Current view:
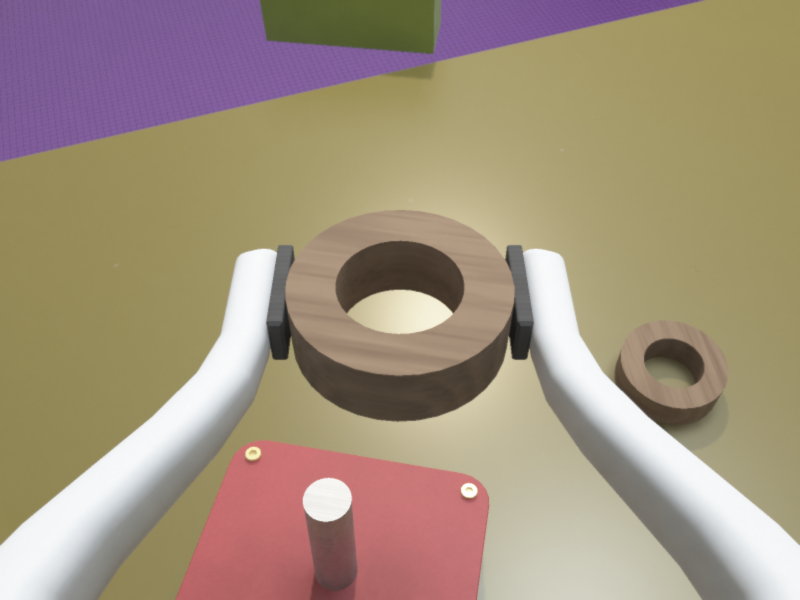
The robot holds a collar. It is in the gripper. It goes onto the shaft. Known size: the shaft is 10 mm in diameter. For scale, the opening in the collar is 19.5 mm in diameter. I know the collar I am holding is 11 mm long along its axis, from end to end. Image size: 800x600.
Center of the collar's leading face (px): [399, 333]
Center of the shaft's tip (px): [327, 499]
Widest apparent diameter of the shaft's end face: 49 px
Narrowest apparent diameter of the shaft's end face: 42 px
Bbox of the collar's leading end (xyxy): [293, 259, 506, 422]
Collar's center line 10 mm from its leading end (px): [399, 290]
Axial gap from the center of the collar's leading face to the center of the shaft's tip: 51.2 mm
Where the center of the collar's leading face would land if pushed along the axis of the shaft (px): [399, 497]
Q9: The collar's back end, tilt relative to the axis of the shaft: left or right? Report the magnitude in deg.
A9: Left, 0.1 degrees
